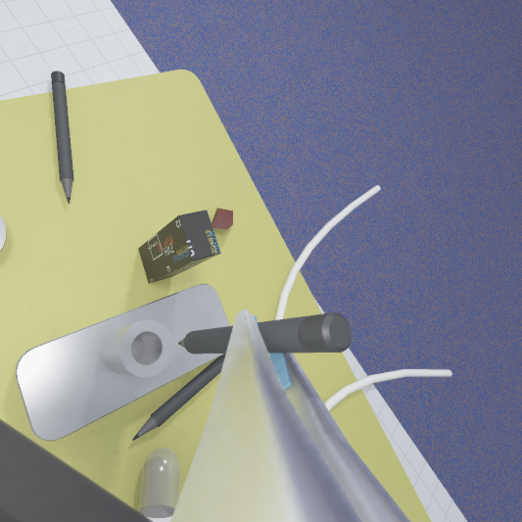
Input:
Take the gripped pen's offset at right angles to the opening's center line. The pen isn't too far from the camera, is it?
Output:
Yes, it is.

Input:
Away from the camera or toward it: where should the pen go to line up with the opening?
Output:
Toward it

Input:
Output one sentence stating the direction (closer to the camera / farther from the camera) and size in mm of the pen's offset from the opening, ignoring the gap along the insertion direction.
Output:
The pen is 4.8 mm farther from the camera.

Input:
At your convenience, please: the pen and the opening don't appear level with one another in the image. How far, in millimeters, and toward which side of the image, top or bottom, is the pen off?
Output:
Toward the top, 1.2 mm

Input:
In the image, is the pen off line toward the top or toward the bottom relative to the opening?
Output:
Toward the top

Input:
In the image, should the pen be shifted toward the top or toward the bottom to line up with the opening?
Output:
Toward the bottom
